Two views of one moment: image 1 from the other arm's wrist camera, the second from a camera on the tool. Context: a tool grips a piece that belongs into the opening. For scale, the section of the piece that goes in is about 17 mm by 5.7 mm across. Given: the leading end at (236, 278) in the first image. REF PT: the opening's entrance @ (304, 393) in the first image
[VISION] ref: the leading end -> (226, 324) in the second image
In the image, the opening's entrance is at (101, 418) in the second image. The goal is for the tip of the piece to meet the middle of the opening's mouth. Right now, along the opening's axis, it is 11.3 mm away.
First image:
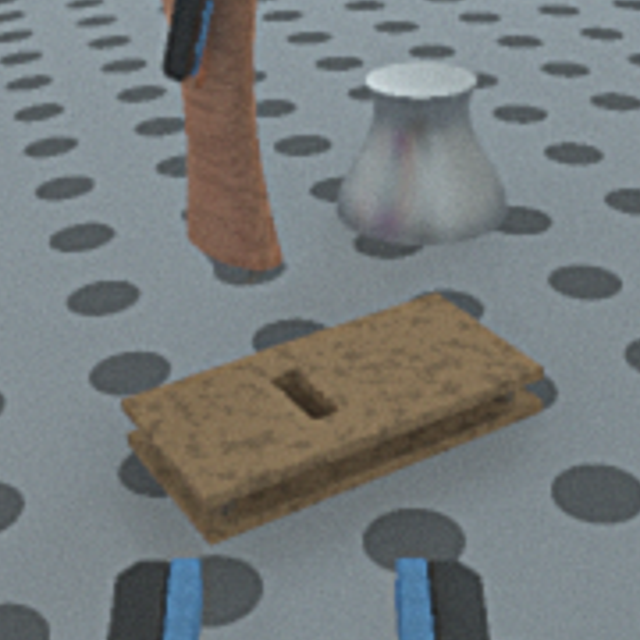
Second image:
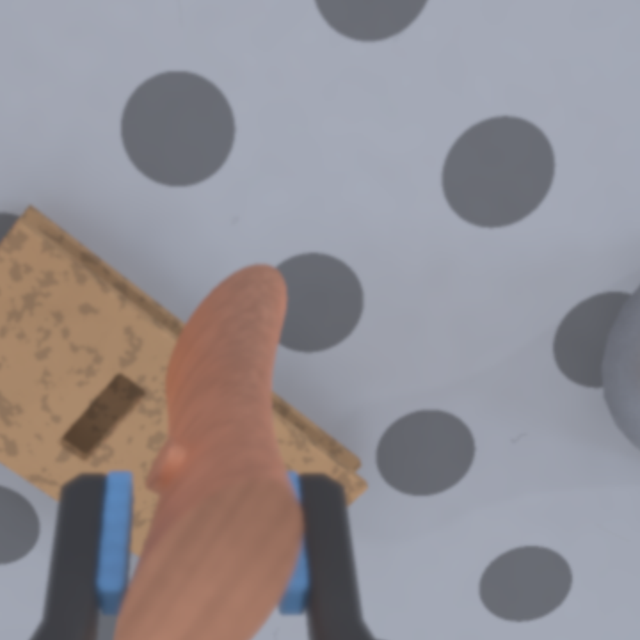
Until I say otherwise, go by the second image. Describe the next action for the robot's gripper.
Tilt the piece's rear end 3° right, pivoting on its leading end. Roll it 11° clockwise, as seen from its rear end. Shift the piece 18.1 mm left and 23.5 mm farther from the camera. Then guide it straight in.
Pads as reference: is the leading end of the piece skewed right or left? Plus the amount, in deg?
3° right
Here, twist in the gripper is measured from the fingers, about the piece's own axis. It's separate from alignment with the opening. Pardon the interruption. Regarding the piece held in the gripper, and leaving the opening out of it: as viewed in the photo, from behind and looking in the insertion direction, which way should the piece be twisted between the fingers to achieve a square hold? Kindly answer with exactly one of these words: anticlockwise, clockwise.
anticlockwise
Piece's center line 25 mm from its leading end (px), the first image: (224, 168)
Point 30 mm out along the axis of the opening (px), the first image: (295, 252)
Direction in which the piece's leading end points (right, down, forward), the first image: [0.07, 0.77, 0.63]
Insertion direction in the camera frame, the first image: [0.05, 0.80, 0.60]
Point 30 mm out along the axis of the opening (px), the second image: (81, 515)
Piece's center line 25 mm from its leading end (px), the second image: (220, 398)
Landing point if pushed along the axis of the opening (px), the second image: (224, 297)
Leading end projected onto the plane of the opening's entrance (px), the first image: (241, 326)
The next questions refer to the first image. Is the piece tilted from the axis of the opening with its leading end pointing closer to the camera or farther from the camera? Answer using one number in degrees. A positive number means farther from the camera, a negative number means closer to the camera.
3
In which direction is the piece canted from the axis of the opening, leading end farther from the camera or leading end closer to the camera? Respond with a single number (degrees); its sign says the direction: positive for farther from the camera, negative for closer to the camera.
3
